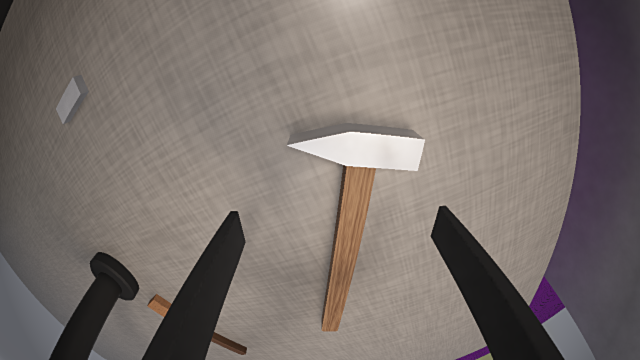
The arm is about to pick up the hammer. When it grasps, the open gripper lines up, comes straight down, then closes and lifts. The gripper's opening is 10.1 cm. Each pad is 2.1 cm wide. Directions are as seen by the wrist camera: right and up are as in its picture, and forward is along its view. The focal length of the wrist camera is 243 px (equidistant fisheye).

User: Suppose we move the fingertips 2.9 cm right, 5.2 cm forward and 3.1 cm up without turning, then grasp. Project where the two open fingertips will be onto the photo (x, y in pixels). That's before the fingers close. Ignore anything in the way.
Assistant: (304, 170) and (437, 169)

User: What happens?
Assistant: It's held firmly, and lifts cleanly.

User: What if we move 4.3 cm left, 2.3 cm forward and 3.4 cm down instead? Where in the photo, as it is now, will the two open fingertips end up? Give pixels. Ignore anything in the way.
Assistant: (196, 267) and (349, 272)

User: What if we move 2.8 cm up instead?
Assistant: (241, 173) and (435, 170)

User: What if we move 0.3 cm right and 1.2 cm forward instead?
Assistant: (254, 223) and (430, 218)

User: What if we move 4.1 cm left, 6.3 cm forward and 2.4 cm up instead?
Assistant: (217, 180) and (346, 178)
